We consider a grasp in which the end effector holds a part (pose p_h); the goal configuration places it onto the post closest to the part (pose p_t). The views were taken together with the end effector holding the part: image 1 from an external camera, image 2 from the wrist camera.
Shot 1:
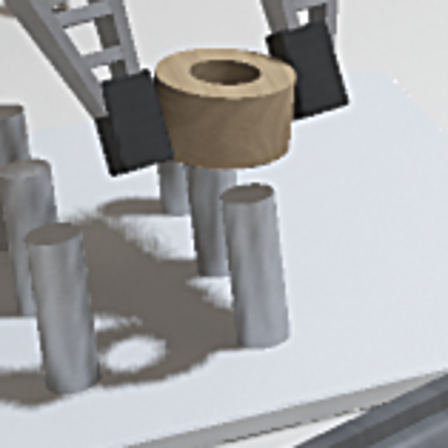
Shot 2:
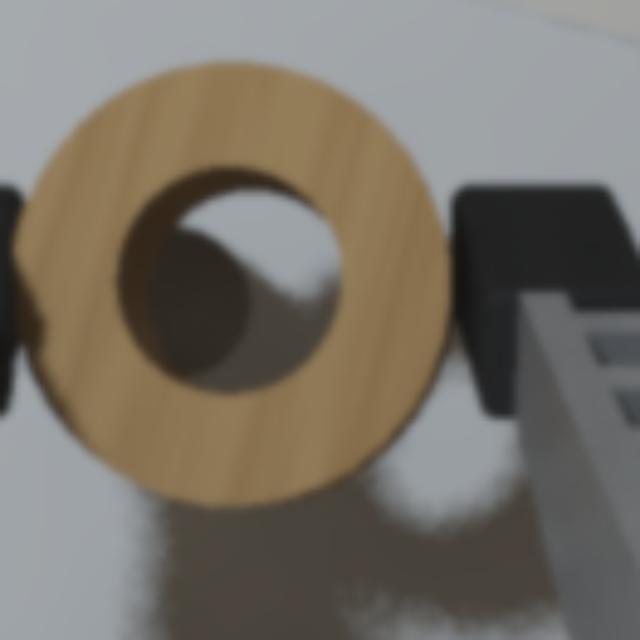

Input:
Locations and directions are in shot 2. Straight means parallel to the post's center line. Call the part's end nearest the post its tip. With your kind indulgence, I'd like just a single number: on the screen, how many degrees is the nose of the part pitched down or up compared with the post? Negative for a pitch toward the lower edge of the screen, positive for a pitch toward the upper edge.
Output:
-6°
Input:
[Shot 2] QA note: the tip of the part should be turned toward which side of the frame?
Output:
Left
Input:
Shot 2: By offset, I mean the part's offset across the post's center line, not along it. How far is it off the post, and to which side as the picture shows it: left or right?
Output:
4 mm to the right
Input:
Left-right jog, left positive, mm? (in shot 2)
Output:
4 mm
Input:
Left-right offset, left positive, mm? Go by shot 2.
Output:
-4 mm
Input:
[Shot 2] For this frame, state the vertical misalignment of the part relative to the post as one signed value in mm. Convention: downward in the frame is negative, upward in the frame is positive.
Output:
+1 mm
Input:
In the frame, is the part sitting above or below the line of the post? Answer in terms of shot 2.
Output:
Above
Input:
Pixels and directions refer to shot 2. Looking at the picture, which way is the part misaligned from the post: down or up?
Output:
Up
